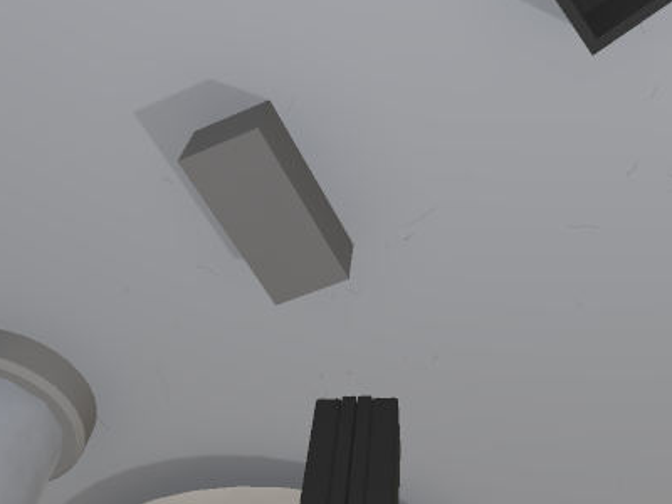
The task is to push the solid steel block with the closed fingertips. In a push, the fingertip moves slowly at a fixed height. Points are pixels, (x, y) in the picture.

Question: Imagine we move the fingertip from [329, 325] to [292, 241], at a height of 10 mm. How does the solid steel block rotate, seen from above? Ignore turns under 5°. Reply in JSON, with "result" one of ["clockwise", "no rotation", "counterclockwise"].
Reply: {"result": "no rotation"}
